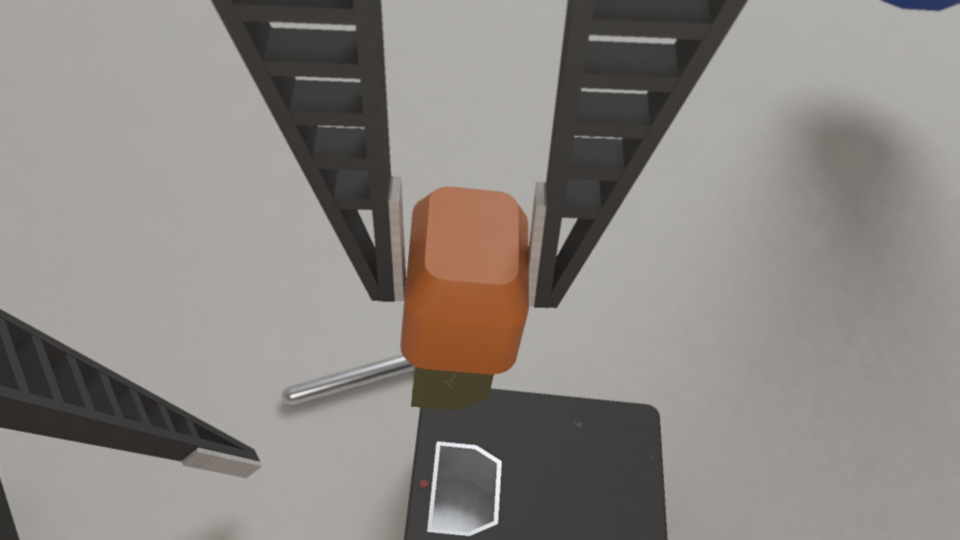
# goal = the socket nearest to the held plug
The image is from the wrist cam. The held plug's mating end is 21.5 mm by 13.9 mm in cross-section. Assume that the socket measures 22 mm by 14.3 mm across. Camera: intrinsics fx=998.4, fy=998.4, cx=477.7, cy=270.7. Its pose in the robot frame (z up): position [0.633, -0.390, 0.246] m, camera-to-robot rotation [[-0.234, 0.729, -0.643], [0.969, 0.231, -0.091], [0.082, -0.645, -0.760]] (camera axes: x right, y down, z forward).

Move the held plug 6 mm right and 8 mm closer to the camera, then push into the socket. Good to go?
No. That move goes the wrong way. Roll the held plug 2° clockwise, as seen from its back end. Move the held plug 6 mm right and 8 mm farther from the camera. Then push it straight in.
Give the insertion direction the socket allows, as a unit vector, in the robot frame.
[0.00, 0.00, -1.00]
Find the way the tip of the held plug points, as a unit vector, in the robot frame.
[-0.01, -0.03, -1.00]
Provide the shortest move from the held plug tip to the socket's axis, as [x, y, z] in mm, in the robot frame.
[-8.5, 5.1, 0.0]
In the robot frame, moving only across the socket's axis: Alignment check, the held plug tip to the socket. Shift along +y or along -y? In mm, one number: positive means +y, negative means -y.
5
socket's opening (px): (465, 488)
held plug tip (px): (452, 360)
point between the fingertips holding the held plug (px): (464, 292)
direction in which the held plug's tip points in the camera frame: [-0.11, 0.63, 0.77]
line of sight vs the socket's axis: 28°
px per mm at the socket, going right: 4.2
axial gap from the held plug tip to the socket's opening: 62 mm
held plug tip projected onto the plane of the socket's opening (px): (435, 515)
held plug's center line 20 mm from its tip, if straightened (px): (459, 292)
